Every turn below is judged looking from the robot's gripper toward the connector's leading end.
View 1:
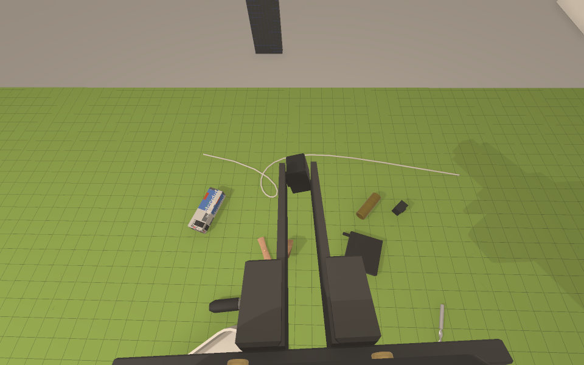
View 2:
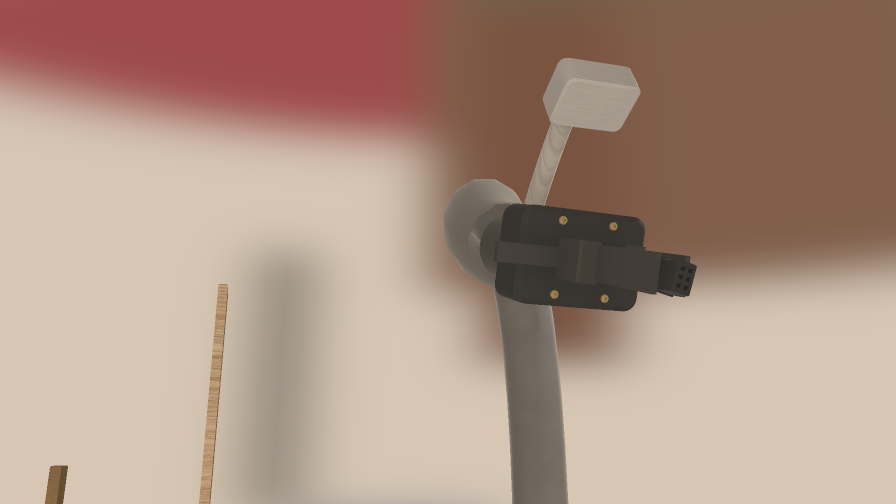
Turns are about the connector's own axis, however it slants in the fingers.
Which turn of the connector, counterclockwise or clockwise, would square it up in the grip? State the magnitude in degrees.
12° clockwise
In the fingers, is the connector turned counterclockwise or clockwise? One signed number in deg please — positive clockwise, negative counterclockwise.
-12
